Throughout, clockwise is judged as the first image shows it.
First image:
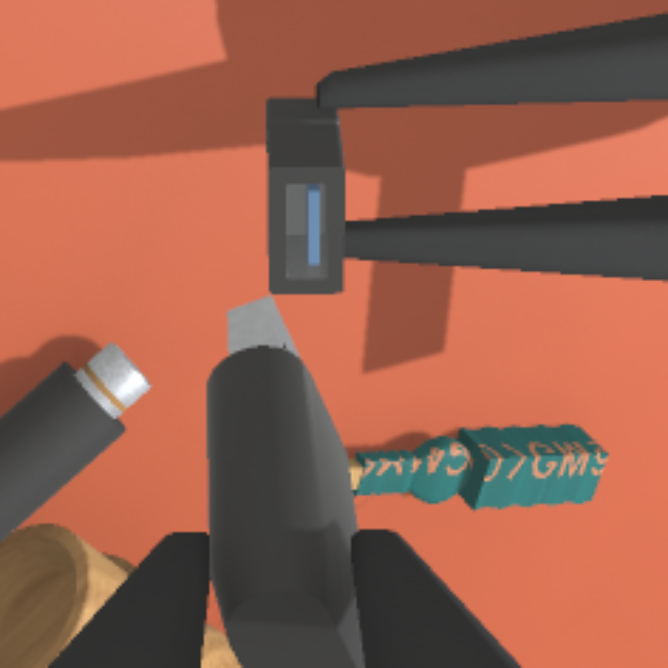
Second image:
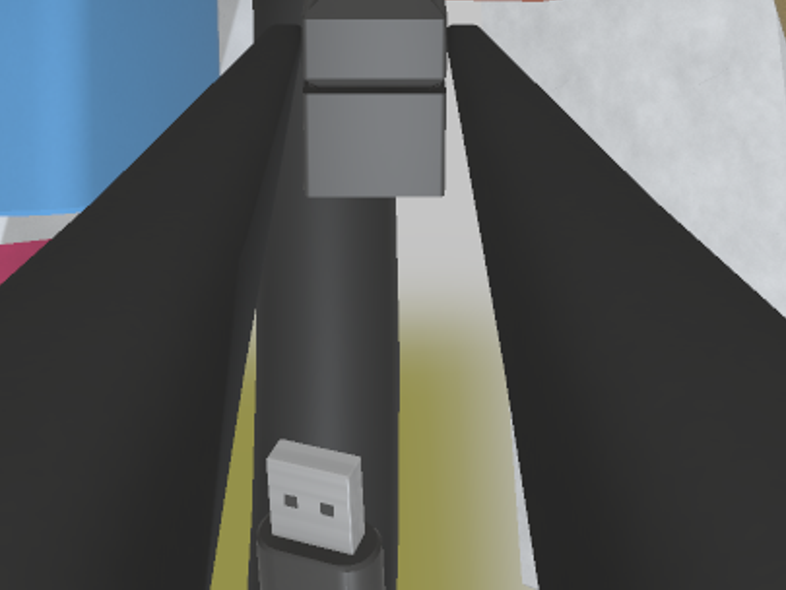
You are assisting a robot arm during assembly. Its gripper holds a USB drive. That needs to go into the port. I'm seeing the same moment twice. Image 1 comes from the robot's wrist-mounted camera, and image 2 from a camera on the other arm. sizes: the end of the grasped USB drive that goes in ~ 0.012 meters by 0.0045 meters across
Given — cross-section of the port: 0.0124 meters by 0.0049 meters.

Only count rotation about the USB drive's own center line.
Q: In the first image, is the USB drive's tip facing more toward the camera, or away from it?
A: away

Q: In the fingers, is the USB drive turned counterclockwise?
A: yes

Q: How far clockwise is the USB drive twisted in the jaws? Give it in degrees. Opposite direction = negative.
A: -21
